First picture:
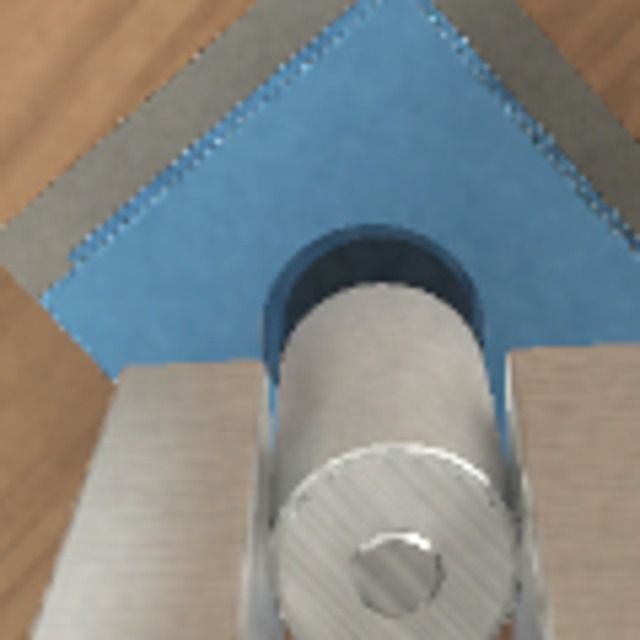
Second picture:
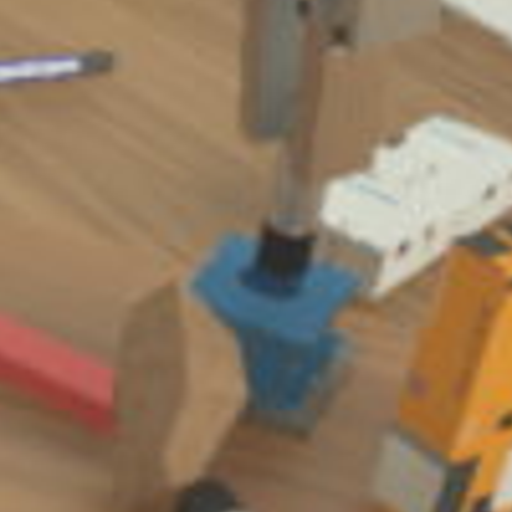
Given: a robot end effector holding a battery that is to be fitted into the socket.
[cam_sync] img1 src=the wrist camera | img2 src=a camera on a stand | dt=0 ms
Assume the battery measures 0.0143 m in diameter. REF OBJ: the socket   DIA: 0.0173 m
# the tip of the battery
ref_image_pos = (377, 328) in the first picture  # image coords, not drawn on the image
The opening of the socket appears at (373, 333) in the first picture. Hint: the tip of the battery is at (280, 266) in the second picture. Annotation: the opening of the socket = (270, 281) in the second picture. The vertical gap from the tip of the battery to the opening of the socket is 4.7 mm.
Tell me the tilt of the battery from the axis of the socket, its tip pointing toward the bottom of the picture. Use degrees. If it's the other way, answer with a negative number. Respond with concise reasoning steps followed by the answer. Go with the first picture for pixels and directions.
Tip at (377, 328)
50 mm back along its center line: (396, 568)
If it were straight, that would be at (374, 524)
The difference has a component of 44.2 px toward the bottom of the picture
At about 17.18 px/mm, that's 44.2 / 17.18 = 2.6 mm
Its rear end leans asin(2.6 / 50) = 3° that way, so its tip points toward the top of the picture
So: -3
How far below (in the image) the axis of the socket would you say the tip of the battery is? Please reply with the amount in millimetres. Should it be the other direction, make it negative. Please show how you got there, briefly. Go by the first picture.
Tip at (377, 328), socket at (373, 333)
Gap along the axis ≈ 4.7 mm
Pushed straight in, it lands at (378, 314)
Its miss has a component of 19.1 px toward the top of the picture
Scale that way ≈ 12.64 px/mm
Offset = 19.1 / 12.64 = 1.5 mm
So: -1.5
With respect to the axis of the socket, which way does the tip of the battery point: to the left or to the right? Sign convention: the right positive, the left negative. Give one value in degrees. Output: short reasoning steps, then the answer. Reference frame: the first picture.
Tip at (377, 328)
50 mm back along its center line: (396, 568)
If it were straight, that would be at (374, 524)
The difference has a component of 21.6 px to the right
At about 18.16 px/mm, that's 21.6 / 18.16 = 1.2 mm
Its rear end leans asin(1.2 / 50) = 1° that way, so its tip points to the left
So: -1
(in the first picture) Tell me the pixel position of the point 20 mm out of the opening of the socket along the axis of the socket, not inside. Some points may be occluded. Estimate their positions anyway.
(371, 397)
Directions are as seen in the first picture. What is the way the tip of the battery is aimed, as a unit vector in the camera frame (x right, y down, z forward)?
[-0.06, -0.29, 0.96]
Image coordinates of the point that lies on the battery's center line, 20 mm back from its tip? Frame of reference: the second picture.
(296, 200)
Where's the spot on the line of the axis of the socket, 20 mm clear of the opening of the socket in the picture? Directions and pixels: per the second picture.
(288, 214)
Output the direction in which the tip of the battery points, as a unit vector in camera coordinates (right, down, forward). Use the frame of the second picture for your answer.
[-0.08, 0.81, 0.58]
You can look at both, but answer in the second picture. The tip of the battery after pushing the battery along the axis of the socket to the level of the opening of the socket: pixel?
(276, 281)
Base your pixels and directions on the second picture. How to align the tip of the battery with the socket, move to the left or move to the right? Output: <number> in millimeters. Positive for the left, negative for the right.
1.4
